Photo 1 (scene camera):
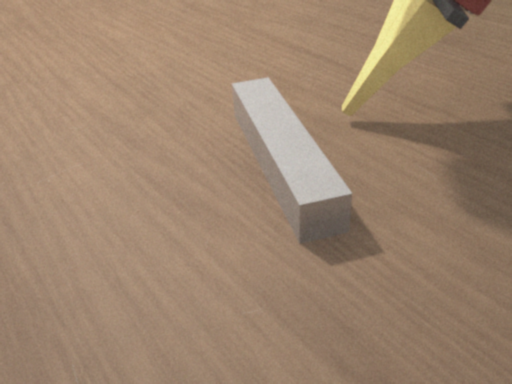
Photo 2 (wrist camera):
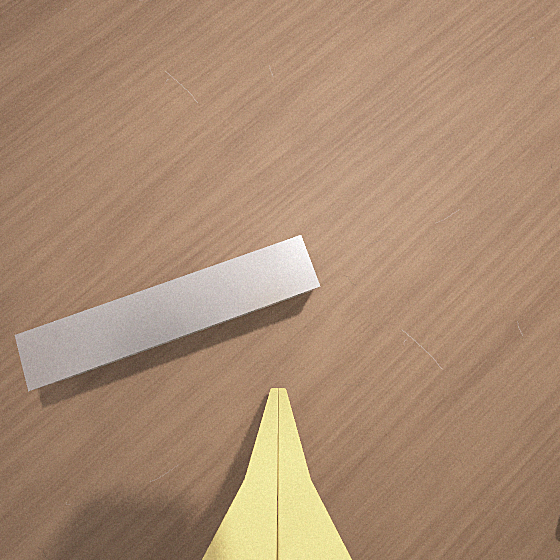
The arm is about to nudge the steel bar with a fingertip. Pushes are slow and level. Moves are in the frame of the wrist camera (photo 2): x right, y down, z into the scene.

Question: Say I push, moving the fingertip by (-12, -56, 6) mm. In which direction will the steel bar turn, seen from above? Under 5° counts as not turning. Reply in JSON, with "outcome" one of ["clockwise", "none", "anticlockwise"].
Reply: {"outcome": "anticlockwise"}

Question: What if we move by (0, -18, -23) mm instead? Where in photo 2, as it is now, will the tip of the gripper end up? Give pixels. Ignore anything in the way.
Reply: (277, 370)

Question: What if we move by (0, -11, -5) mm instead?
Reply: (278, 373)
